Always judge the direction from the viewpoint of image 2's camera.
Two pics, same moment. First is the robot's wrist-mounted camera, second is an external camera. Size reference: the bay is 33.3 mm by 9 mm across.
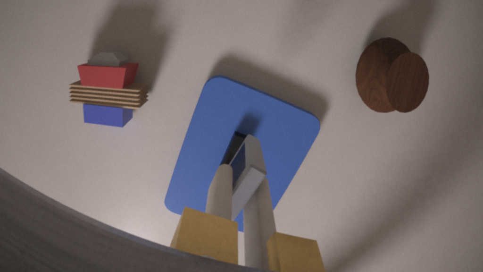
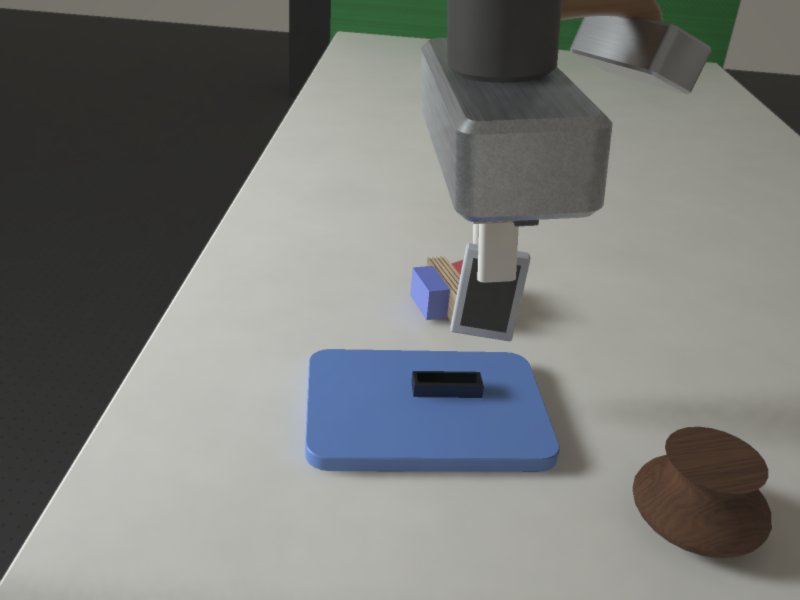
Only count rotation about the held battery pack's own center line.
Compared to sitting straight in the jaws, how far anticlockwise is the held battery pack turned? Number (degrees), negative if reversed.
-8

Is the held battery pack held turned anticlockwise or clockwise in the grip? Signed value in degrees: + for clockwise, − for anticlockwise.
8

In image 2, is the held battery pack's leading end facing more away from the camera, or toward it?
away
